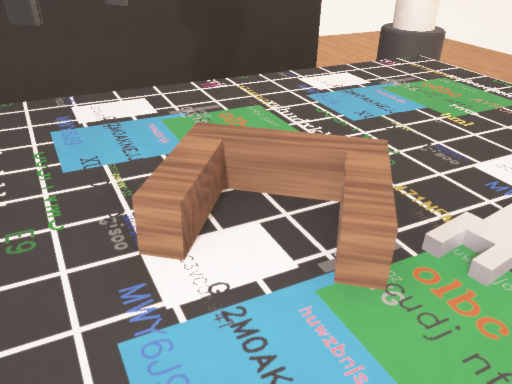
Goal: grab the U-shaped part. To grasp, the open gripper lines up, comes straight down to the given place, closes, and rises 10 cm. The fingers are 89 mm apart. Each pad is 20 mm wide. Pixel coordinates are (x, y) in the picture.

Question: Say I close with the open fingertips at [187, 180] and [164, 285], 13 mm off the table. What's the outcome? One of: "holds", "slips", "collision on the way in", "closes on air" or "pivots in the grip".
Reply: collision on the way in
